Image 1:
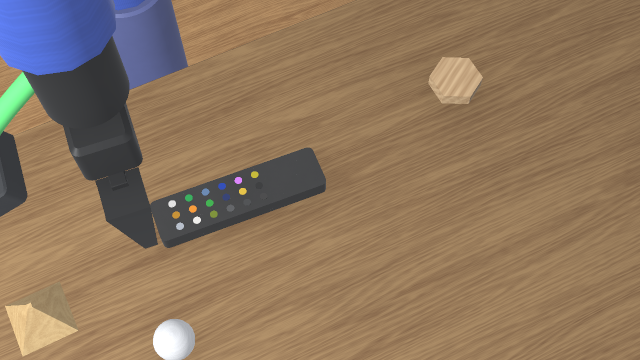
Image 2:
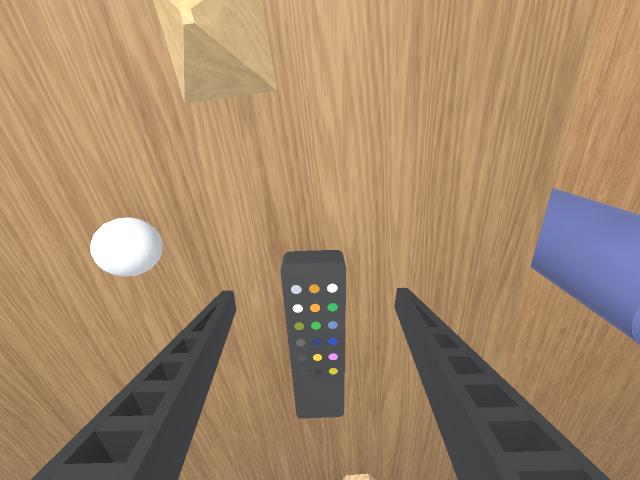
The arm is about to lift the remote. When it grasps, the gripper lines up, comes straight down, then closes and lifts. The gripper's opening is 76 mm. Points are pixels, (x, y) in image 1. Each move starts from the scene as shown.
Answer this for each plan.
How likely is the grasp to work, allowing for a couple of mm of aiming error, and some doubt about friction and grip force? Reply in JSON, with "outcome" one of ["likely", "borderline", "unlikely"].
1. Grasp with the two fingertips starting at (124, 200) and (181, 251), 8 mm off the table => {"outcome": "unlikely"}
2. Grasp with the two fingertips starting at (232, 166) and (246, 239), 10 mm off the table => {"outcome": "likely"}
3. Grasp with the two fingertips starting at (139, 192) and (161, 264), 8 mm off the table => {"outcome": "unlikely"}
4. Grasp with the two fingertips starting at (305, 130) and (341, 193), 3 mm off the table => {"outcome": "unlikely"}
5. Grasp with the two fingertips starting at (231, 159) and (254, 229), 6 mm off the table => {"outcome": "likely"}
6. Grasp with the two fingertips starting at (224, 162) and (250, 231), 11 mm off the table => {"outcome": "likely"}
